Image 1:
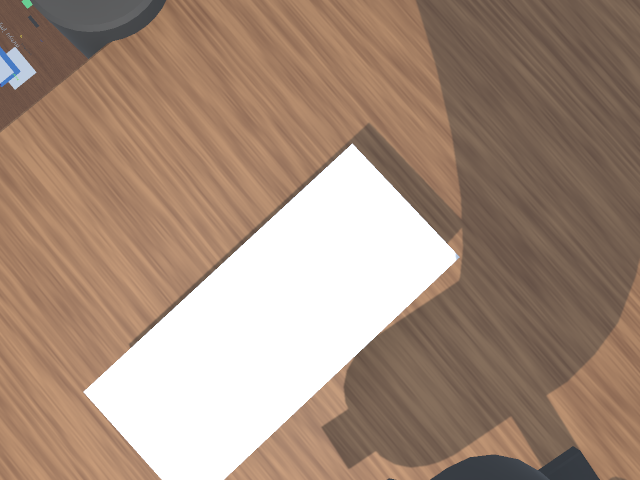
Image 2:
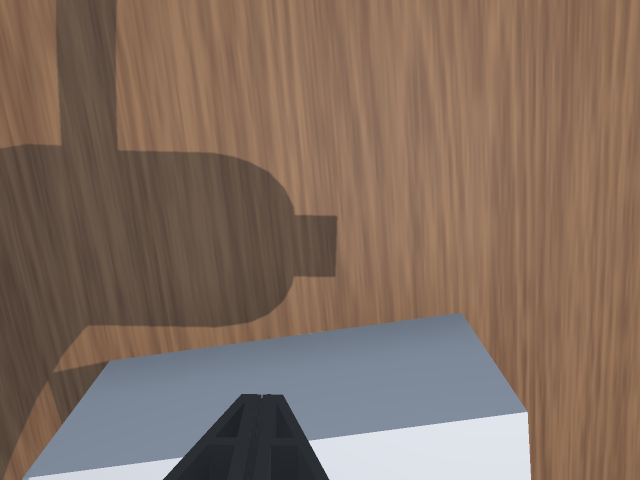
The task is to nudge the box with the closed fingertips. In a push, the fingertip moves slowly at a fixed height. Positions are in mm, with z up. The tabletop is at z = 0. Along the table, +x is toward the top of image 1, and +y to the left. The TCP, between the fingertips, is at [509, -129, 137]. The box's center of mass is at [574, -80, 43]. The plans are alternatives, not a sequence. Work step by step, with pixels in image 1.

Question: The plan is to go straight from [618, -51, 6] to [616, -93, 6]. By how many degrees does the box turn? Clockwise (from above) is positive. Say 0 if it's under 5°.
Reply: Center of mass: [278, 319]
Path: [234, 241] to [304, 245]
Looking along the push, its line passes 43 mm left of the center of mass.
Pushing on the left turns it clockwise.
Answer: 16

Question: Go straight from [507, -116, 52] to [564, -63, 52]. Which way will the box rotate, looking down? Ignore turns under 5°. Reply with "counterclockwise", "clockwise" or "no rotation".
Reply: Center of mass: [278, 319]
Path: [346, 449] to [244, 338]
Looking along the push, its line passes 19 mm left of the center of mass.
Pushing on the left turns it clockwise.
Answer: clockwise
